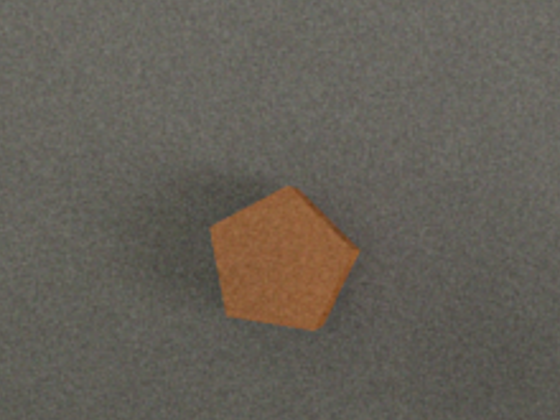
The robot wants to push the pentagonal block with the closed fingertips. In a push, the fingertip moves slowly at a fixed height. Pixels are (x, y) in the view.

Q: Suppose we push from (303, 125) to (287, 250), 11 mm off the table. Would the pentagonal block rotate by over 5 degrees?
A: No
